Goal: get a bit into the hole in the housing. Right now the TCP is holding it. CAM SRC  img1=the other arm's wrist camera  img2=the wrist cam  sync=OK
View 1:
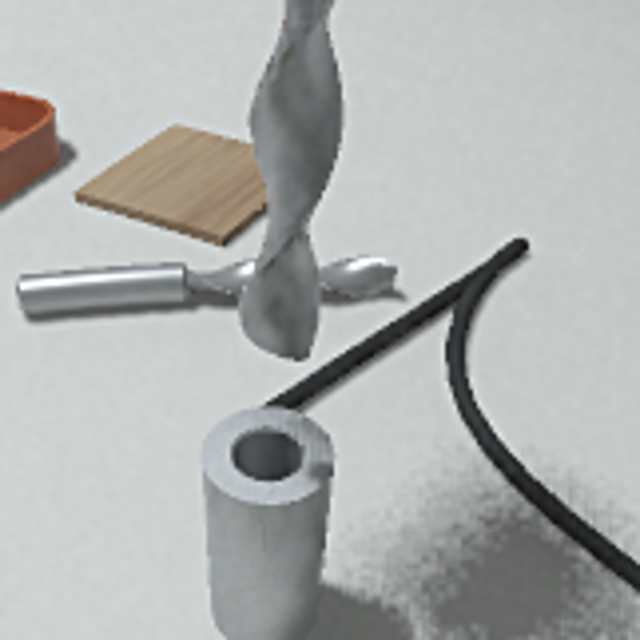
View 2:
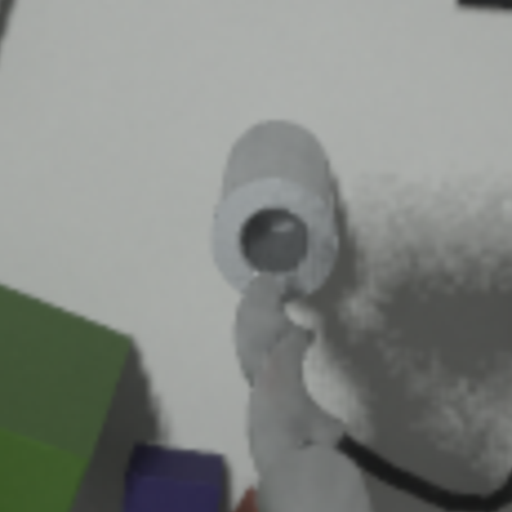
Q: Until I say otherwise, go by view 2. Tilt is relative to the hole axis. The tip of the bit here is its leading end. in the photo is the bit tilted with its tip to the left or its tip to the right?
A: left

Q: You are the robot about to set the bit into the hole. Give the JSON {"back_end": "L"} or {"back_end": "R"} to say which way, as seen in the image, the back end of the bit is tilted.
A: {"back_end": "R"}

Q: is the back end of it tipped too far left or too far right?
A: right

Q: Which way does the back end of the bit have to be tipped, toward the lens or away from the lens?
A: Away from the lens

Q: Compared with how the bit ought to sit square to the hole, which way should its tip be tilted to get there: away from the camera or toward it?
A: Toward it

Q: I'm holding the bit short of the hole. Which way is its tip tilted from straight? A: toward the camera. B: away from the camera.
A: B

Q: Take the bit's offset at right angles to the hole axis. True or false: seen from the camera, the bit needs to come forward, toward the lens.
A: True
